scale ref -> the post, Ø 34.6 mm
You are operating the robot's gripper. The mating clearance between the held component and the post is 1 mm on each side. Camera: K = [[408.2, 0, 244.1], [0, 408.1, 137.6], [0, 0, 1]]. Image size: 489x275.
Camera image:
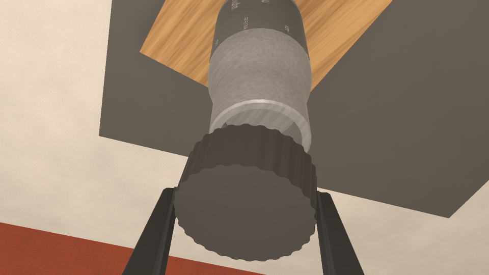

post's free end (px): [259, 142]
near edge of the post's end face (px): [260, 102]
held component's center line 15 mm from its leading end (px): [244, 211]
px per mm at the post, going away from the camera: 2.2
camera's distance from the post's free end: 13.7 cm
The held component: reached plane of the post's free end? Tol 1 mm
no
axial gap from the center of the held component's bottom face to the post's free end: 11.9 mm
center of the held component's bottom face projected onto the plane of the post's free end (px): [251, 150]
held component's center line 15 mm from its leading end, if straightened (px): [250, 213]
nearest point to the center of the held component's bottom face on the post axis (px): [259, 167]
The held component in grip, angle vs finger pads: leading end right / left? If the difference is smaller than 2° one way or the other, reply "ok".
right
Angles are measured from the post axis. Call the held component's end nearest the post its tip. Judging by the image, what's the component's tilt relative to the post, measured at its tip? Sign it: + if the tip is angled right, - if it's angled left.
7°
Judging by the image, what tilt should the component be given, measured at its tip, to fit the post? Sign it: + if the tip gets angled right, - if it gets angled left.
-7°
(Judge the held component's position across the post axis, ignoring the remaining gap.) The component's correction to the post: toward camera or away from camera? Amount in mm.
Toward camera, 3.7 mm.
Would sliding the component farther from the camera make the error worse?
Yes
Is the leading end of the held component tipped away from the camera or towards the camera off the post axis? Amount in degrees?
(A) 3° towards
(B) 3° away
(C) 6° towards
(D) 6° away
B
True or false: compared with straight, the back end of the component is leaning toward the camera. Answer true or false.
true
